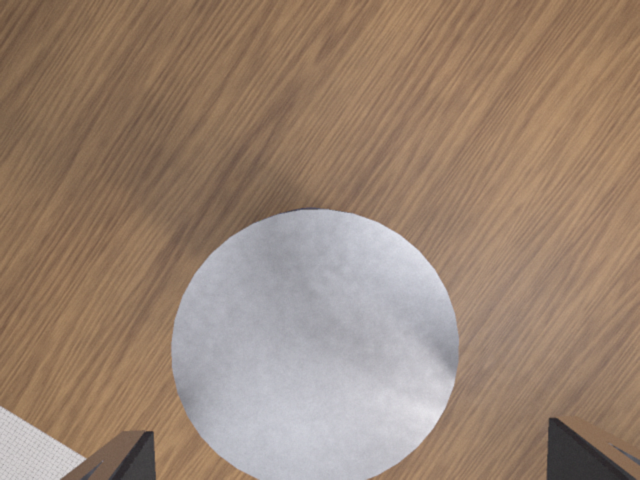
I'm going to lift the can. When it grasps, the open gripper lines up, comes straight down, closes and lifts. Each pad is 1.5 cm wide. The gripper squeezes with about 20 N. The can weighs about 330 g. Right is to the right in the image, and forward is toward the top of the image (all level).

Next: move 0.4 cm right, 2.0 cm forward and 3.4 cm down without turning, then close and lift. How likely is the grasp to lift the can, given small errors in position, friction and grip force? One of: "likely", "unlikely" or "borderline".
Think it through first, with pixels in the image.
Open fingertips: (211, 324) and (495, 317)
Their height above the table: 9.6 cm
Way in: a finger hits the can at (181, 387).
Answer: unlikely
